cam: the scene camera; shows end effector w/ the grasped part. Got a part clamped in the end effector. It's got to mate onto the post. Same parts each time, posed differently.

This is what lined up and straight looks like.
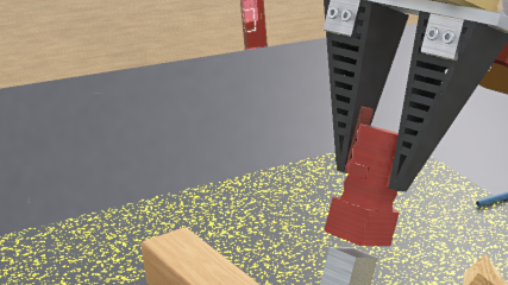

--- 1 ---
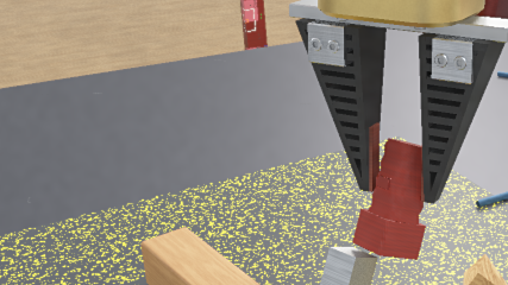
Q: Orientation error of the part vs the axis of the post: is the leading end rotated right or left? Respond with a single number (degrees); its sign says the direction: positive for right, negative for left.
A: 0

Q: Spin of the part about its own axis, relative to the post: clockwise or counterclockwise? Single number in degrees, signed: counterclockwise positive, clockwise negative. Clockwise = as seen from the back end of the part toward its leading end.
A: -16

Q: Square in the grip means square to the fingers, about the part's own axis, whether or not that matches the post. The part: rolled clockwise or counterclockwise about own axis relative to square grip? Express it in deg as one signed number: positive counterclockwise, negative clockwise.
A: -30

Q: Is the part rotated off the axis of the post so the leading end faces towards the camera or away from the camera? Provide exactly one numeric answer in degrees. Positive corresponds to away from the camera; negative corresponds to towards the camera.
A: -1
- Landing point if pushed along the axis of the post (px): [383, 257]
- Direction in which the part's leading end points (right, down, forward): [-0.25, 0.97, 0.01]

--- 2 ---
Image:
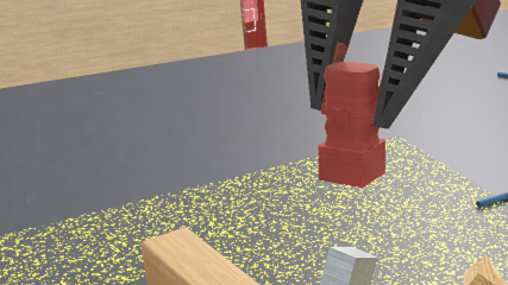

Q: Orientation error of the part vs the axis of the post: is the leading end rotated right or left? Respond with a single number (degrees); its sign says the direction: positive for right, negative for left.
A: 14

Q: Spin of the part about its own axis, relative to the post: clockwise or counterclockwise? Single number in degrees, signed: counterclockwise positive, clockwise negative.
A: 14

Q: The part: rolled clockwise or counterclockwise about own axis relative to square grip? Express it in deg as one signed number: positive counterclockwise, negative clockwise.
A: 1

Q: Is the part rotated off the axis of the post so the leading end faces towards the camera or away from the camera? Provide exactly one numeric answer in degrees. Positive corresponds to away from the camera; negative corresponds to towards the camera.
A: 14
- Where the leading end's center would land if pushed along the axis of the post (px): [334, 246]
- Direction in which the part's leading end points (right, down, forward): [-0.03, 0.96, 0.28]

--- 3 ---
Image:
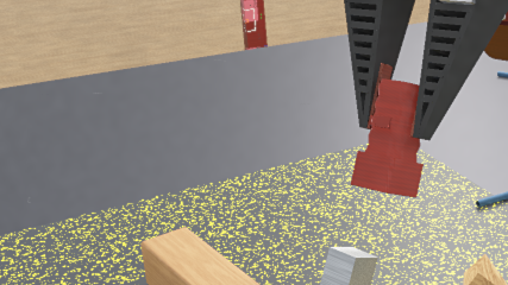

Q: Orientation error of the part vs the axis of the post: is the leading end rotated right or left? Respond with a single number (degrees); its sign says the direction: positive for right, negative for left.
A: 3

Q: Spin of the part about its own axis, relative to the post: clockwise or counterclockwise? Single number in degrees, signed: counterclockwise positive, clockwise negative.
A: -3

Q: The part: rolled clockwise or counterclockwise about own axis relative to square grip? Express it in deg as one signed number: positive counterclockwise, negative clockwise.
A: -3

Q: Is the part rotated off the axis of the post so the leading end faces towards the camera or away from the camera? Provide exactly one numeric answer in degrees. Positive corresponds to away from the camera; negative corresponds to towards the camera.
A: -5
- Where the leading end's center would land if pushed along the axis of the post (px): [367, 252]
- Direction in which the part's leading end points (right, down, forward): [-0.20, 0.98, -0.05]

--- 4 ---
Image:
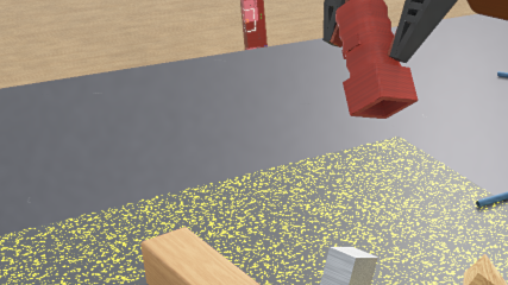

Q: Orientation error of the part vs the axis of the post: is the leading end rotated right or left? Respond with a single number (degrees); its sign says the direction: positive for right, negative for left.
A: 26

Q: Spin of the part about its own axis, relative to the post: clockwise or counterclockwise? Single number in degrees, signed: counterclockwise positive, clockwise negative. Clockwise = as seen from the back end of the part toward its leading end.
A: -9

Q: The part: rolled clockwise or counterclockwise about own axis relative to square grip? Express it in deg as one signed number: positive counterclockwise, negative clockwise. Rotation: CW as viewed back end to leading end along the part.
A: -9

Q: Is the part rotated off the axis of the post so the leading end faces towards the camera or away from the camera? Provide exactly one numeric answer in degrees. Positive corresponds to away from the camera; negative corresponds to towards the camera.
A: -22
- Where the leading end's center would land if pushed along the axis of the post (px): [347, 252]
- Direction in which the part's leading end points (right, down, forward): [0.24, 0.93, -0.28]

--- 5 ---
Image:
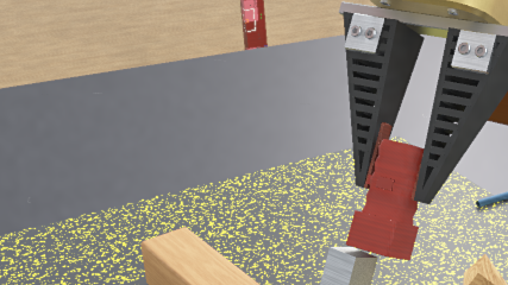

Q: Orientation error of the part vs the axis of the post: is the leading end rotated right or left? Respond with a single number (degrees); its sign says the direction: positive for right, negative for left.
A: -1

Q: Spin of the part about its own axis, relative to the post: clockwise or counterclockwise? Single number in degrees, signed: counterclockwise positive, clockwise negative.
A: 7

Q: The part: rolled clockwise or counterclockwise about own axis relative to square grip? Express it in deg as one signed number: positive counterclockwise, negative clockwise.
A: 0

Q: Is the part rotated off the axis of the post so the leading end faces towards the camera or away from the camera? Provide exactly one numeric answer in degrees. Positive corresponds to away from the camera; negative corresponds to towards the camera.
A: -8
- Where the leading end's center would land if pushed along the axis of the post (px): [376, 257]
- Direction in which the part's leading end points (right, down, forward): [-0.25, 0.96, -0.11]
